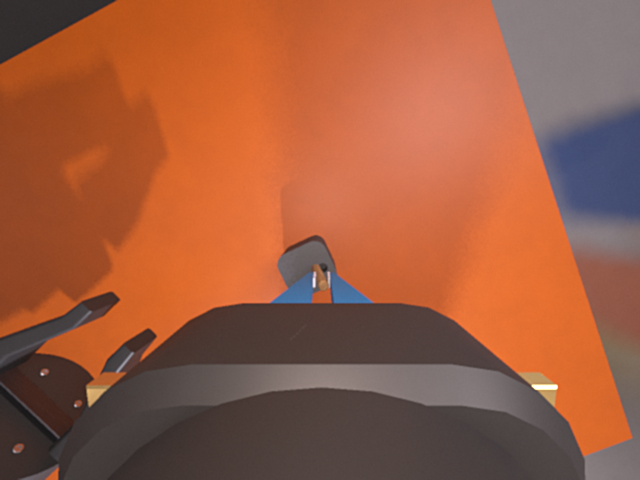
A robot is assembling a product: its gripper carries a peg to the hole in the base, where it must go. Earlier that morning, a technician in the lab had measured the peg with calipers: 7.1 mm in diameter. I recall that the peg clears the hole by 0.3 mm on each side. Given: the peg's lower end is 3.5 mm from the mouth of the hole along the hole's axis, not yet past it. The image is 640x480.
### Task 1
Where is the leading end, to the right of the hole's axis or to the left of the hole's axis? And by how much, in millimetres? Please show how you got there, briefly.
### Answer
Leading end at [315, 268], hole at [322, 268]
Gap along the axis ≈ 3.5 mm
Pushed straight in, it lands at [315, 267]
Its miss has a component of 7.1 px to the left
Scale that way ≈ 1.16 px/mm
Offset = 7.1 / 1.16 = 6.1 mm
Answer: 6.1 mm left
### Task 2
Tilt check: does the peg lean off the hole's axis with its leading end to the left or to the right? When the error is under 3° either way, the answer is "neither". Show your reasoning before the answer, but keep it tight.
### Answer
Leading end at [315, 268]
50 mm back along its center line: [323, 285]
If it were straight, that would be at [313, 286]
The difference has a component of 10.1 px to the right
At about 1.52 px/mm, that's 10.1 / 1.52 = 6.6 mm
Its back end leans asin(6.6 / 50) = 8° that way, so its leading end points to the left
Answer: Left
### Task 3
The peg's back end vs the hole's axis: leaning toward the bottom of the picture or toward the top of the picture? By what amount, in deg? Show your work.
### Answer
Leading end at [315, 268]
50 mm back along its center line: [323, 285]
If it were straight, that would be at [313, 286]
The difference has a component of 0.7 px toward the top of the picture
At about 1.47 px/mm, that's 0.7 / 1.47 = 0.5 mm
Its back end leans asin(0.5 / 50) = 1° that way, so its leading end points toward the bottom of the picture
Answer: 1° up
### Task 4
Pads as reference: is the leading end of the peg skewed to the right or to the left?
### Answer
Left
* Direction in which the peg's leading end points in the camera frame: [-0.13, -0.14, 0.98]
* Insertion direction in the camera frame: [0.00, -0.15, 0.99]
